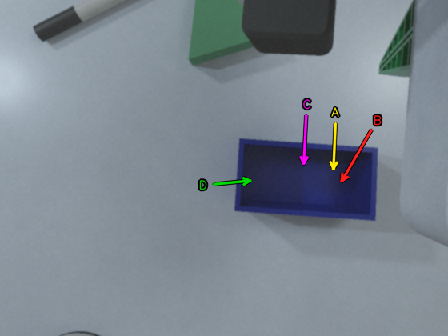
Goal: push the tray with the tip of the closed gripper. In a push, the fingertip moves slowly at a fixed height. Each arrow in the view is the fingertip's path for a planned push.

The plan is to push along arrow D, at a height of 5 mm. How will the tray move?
It slides along with almost no turn.

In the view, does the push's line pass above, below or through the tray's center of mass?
Through it

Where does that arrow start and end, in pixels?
From (214, 184) to (249, 180)
